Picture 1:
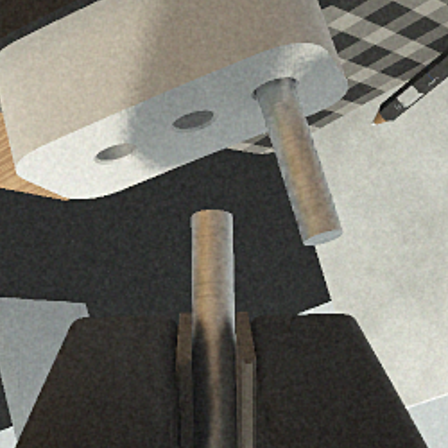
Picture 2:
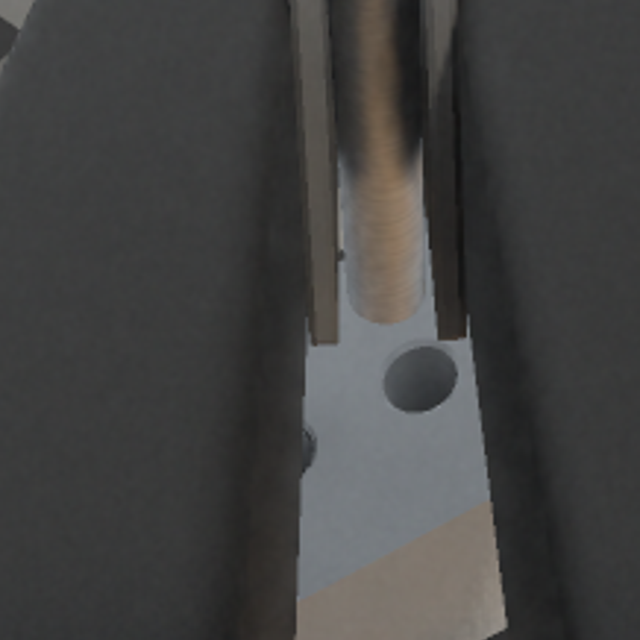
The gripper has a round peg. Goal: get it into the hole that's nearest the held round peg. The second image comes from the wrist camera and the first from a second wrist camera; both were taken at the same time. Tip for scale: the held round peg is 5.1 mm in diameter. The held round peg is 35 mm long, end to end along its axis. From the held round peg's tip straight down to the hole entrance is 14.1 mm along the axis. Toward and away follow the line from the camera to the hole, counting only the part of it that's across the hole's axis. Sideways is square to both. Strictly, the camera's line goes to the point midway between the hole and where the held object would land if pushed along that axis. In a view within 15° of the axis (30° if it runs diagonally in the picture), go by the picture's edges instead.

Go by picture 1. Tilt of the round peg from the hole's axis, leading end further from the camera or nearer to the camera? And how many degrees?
Further, 3 degrees
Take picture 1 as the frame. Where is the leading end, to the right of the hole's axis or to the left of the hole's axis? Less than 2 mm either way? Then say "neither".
neither
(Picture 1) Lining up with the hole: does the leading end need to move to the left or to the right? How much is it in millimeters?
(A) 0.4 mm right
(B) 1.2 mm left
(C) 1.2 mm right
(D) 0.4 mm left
C
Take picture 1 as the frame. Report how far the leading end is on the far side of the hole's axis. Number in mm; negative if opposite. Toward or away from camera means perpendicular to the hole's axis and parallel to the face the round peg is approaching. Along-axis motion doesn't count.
-3.0
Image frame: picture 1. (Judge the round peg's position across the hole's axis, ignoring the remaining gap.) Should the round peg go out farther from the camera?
Yes
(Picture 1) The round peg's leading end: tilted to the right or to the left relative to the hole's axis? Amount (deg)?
Right, 14 degrees
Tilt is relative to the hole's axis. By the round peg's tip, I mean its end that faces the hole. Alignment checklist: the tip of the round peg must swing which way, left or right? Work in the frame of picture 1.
left
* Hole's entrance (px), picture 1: [194, 122]
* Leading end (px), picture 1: [211, 216]
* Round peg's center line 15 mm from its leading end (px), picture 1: [213, 335]
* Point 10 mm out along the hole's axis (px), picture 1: [214, 191]
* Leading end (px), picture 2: [386, 291]
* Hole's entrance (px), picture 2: [418, 376]
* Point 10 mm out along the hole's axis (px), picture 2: [379, 296]
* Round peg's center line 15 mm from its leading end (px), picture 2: [379, 146]
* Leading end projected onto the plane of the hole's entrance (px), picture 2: [441, 406]
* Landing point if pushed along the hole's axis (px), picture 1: [182, 116]
